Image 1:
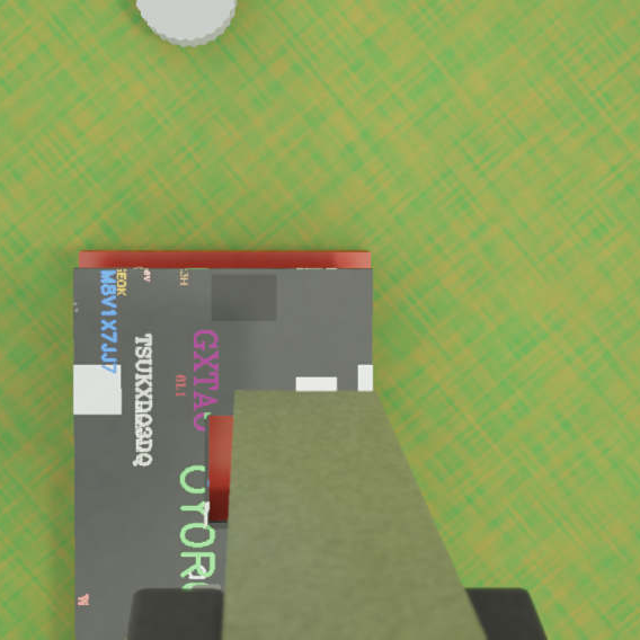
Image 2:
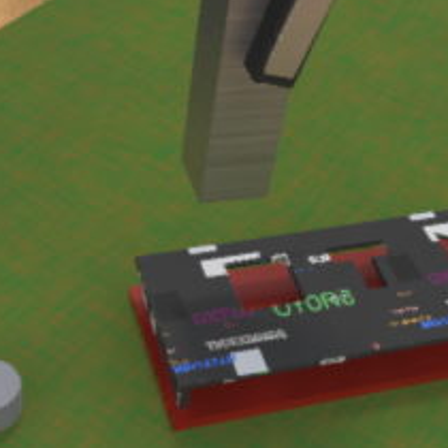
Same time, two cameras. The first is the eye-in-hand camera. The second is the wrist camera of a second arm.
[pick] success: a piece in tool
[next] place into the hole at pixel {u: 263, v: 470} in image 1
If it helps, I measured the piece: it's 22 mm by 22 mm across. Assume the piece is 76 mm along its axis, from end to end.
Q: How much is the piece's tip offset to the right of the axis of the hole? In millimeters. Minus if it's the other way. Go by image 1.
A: +7.6
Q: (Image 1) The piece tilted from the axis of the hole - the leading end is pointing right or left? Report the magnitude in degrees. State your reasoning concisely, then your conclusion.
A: Leading end at (304, 456)
30 mm back along its center line: (318, 547)
If it were straight, that would be at (320, 533)
The difference has a component of 3.1 px left
At about 7.95 px/mm, that's 3.1 / 7.95 = 0.4 mm
Its back end leans asin(0.4 / 30) = 1° that way, so its leading end points right
Answer: 1 degree right
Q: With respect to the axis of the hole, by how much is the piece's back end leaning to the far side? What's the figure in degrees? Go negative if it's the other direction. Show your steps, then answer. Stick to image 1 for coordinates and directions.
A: If it were straight, the piece would be seen about 18° from end-on
It's seen about 22° from end-on
Its back end leans 22 - 18 = 4° to the far side, so its leading end points to the near side
Answer: +4
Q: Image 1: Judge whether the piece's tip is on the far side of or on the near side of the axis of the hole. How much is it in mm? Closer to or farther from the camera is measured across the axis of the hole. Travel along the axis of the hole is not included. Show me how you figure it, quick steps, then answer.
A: Image 1: leading end at (304, 456), hole at (263, 470)
Image 2: leading end at (223, 179), hole at (264, 281)
Let g be the gap along the axis, d the offset away from image 1's camera, and s the offset to the right in image 1
s ≈ 7.6 mm
In image 1 it looks -1.7 mm out along the axis: 0.32 g + 0.94 d - 0.06 s = -1.7
In image 2 it looks 30.0 mm out along the axis: 0.72 g + 0.37 d + 0.59 s = 30.0
Solving: g = 43.8 mm, d = -16.2 mm
Answer: 16.2 mm to the near side
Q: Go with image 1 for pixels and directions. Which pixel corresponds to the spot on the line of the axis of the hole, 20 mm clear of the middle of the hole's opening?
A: (265, 507)
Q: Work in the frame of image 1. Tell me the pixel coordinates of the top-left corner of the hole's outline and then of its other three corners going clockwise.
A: (208, 416), (317, 416), (317, 524), (208, 524)
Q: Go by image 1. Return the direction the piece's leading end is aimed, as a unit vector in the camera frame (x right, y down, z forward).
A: [0.00, -0.10, 1.00]
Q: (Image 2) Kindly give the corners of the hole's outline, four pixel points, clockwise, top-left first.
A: (225, 265), (284, 255), (305, 299), (244, 309)
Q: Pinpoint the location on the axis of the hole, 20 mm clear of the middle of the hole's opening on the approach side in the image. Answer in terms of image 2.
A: (271, 239)
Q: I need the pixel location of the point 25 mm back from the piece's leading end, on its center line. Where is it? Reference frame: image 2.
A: (234, 112)
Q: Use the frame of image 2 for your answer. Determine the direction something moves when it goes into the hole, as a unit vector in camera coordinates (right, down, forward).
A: [-0.05, 0.66, 0.75]
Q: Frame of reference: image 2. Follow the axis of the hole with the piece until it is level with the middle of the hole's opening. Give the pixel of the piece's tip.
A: (213, 278)
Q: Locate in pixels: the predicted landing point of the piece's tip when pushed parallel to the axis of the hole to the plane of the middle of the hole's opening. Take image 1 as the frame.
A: (290, 387)
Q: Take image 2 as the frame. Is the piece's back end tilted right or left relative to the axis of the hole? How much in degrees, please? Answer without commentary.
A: 3 degrees right
